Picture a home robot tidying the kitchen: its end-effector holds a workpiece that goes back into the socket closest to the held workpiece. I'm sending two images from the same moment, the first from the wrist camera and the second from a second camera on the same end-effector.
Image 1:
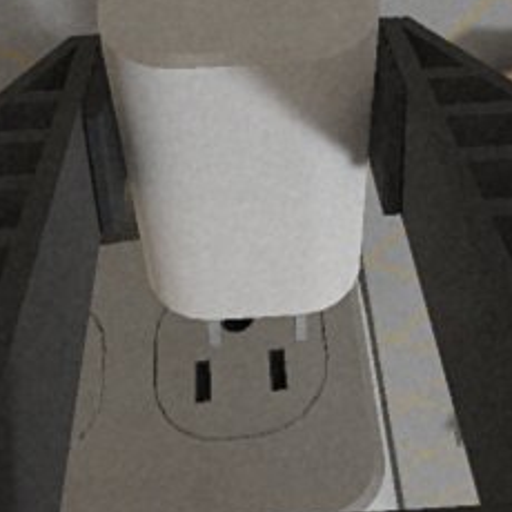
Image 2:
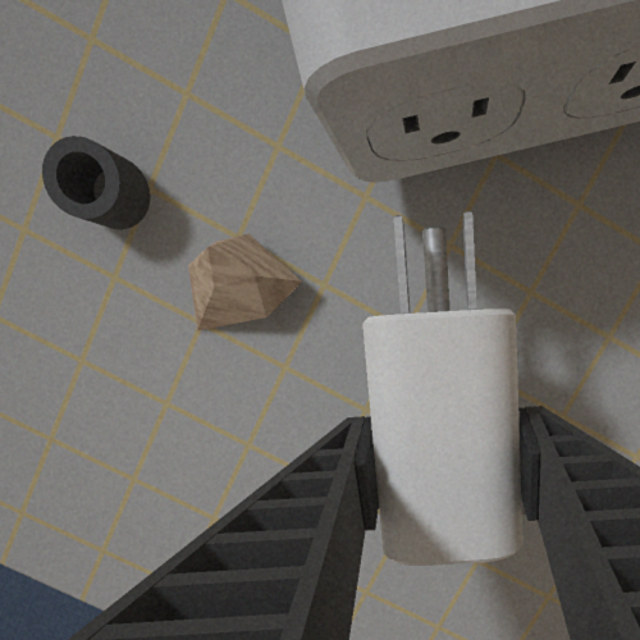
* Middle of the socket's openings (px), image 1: (238,347)
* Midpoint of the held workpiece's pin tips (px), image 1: (255,297)
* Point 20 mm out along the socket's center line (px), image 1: (212,283)
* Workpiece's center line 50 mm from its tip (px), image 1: (241,65)
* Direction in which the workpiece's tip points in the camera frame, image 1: [0.04, 0.69, 0.72]
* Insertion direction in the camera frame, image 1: [0.20, 0.68, 0.71]
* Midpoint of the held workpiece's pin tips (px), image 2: (433,222)
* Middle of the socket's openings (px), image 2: (445,126)
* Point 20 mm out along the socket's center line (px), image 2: (467,236)
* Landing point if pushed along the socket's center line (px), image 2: (414,132)
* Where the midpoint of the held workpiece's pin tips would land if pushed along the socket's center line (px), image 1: (274,348)
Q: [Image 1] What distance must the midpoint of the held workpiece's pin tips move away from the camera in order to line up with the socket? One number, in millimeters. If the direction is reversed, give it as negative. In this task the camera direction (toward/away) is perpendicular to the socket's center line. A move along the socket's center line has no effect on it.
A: 2.7
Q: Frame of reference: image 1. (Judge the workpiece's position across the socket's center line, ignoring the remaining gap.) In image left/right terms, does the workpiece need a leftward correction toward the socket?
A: Yes
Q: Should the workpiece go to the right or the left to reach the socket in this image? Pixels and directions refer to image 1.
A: The left
